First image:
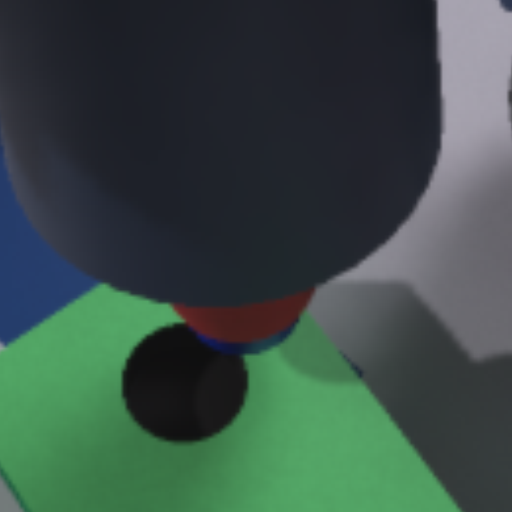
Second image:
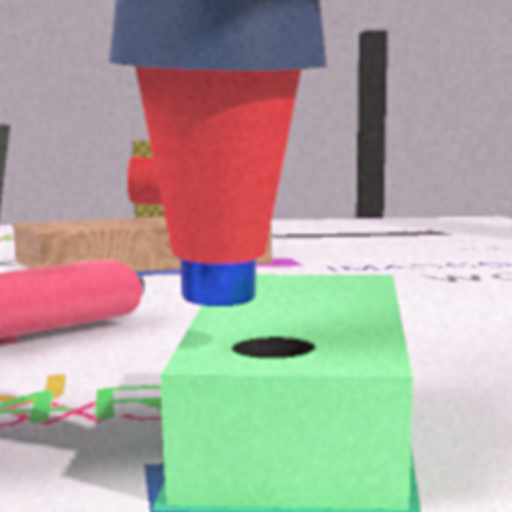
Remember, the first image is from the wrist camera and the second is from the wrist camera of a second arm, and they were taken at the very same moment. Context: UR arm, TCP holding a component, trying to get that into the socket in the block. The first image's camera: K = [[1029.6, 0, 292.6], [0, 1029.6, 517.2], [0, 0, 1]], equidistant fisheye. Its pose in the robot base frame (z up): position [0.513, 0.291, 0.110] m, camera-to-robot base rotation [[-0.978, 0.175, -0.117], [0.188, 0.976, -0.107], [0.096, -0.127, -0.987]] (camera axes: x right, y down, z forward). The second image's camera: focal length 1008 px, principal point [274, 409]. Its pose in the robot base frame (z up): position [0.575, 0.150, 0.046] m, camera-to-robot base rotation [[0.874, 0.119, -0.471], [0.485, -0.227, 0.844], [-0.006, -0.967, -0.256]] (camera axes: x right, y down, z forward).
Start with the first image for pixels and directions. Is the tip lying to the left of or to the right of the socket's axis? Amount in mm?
5.7 mm right

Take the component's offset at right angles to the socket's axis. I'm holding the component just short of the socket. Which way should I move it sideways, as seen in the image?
Left.
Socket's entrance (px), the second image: [273, 347]
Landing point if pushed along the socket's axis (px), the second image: [220, 348]
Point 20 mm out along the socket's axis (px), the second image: [271, 197]
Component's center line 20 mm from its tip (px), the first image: [230, 185]
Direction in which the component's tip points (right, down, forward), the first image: [0.00, 0.20, 0.98]
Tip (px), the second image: [218, 297]
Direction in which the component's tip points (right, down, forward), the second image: [-0.02, 0.93, 0.37]
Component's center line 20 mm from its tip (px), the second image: [218, 142]

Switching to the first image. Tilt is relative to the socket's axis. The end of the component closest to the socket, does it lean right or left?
It leans right.

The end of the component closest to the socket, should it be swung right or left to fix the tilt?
It should be swung left.

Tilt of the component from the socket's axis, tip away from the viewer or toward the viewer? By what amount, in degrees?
1° toward

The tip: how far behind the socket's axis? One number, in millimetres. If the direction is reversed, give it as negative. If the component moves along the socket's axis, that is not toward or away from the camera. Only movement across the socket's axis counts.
4.4

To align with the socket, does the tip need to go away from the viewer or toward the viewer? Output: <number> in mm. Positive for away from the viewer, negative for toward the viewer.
-4.4
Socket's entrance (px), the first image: [184, 381]
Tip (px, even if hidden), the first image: [244, 302]
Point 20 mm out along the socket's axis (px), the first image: [170, 294]
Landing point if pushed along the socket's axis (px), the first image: [243, 332]
